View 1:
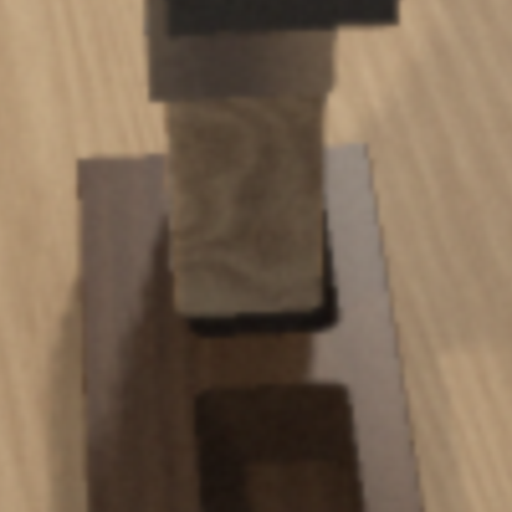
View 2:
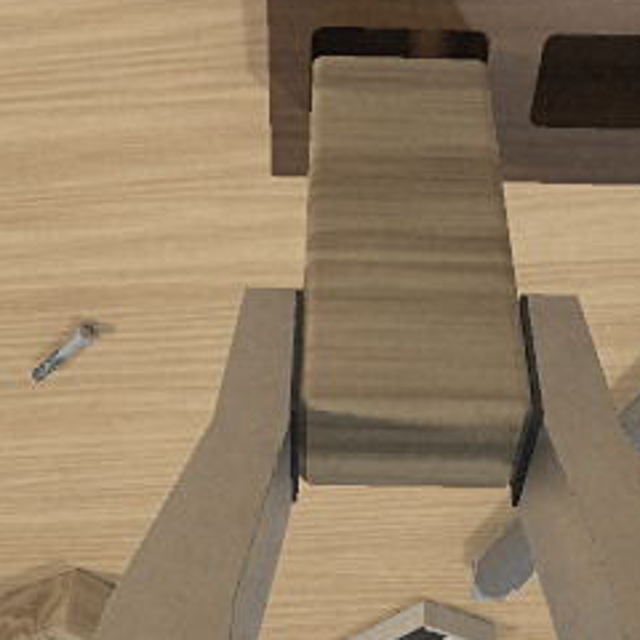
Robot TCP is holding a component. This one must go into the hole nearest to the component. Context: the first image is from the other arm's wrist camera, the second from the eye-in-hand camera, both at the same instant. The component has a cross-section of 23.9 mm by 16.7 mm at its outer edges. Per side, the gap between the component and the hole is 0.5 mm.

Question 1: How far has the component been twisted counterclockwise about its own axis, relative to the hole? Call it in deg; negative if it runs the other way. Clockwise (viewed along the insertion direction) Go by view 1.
0.0
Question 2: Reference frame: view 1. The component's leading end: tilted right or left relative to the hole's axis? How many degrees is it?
0.0°
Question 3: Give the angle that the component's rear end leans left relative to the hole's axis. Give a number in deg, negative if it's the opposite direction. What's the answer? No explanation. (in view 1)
0.0
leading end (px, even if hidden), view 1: [241, 242]
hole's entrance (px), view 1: [257, 256]
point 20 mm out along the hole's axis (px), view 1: [258, 136]
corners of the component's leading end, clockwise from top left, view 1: [174, 180], [296, 173], [312, 308], [184, 315]
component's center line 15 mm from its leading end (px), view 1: [241, 152]
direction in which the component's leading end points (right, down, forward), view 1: [0.00, 0.77, 0.64]
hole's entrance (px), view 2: [397, 77]
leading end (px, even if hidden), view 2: [397, 99]
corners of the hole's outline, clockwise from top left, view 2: [311, 25], [492, 31], [477, 125], [310, 121]
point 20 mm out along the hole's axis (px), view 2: [402, 178]
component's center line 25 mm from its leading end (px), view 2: [402, 231]
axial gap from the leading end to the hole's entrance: 2 mm
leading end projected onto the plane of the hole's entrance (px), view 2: [396, 87]
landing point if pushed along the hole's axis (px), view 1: [241, 256]
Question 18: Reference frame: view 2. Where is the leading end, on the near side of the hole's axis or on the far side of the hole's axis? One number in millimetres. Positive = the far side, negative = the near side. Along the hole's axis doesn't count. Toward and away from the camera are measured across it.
2
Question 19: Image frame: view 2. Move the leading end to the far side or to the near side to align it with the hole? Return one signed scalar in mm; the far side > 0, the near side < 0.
-2
